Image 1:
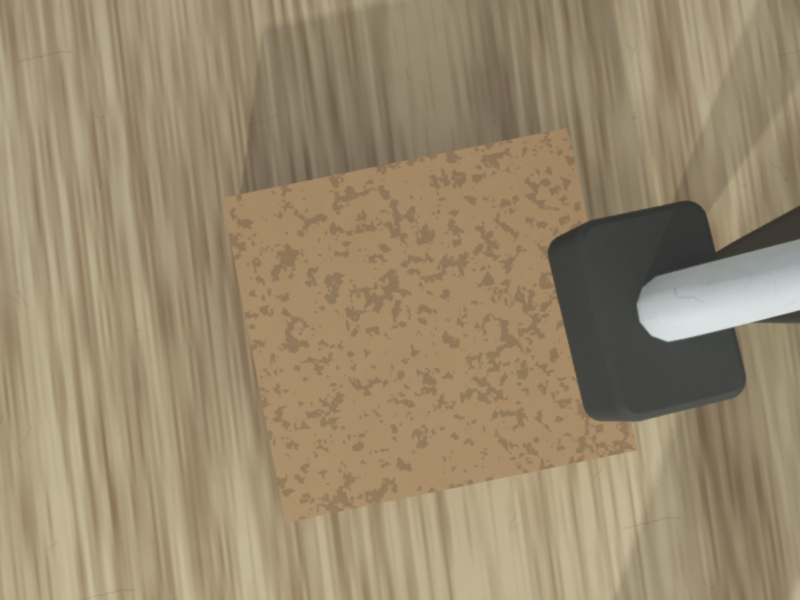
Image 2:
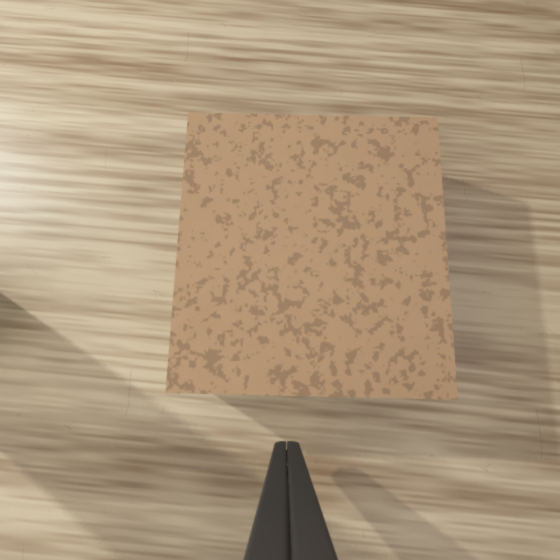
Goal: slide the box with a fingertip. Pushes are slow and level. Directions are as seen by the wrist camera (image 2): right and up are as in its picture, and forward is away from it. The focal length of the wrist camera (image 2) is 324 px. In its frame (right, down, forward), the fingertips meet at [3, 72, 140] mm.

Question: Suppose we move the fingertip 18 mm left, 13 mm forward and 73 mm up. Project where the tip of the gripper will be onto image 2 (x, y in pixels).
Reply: [248, 277]

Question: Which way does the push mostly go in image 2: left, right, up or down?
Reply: up

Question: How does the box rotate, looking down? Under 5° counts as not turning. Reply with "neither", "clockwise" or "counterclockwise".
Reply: clockwise
